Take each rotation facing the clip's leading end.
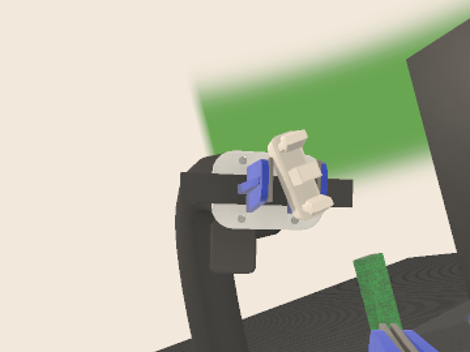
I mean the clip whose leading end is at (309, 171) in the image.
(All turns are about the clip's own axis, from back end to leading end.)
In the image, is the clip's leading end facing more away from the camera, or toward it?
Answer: toward

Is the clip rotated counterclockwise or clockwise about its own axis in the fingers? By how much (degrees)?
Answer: 23.3° counterclockwise

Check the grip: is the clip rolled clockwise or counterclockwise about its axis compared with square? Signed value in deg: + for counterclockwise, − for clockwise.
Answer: +23.3
